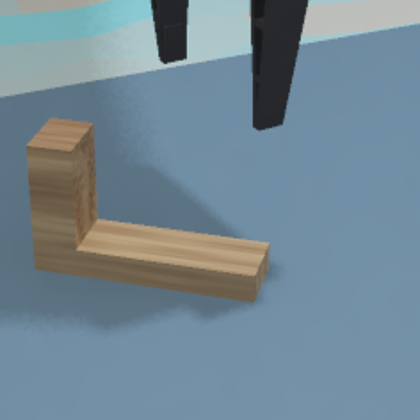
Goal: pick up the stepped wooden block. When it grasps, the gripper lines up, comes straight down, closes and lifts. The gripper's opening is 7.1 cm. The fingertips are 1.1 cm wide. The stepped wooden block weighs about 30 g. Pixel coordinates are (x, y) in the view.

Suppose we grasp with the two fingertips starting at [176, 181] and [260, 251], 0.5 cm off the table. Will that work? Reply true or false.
false
